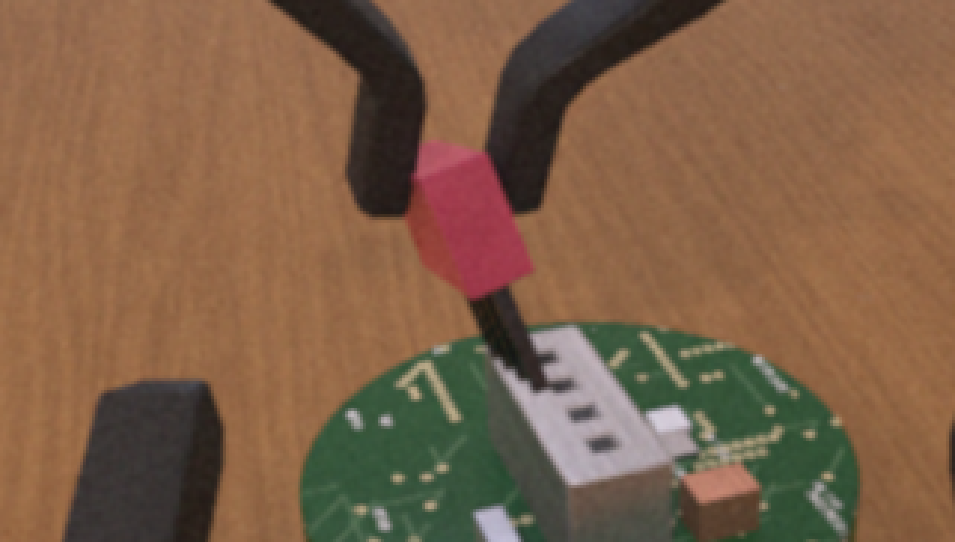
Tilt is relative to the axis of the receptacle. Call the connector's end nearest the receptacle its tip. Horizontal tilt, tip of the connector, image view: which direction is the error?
Right

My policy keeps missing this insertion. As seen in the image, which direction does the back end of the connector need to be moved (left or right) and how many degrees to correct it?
Right, 20 degrees

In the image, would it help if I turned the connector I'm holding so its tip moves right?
No

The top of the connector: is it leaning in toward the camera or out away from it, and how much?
Out away from the camera, 15 degrees

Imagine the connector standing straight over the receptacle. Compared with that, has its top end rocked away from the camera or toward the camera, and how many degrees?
Away from the camera, 15 degrees.

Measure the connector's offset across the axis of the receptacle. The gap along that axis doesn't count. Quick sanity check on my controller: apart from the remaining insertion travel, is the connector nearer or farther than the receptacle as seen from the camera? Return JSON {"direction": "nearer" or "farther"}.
{"direction": "nearer"}

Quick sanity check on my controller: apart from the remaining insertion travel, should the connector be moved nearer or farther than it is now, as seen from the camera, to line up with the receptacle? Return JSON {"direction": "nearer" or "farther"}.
{"direction": "farther"}

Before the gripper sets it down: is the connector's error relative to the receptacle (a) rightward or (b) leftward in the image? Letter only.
b

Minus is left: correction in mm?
7.5 mm

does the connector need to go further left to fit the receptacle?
no
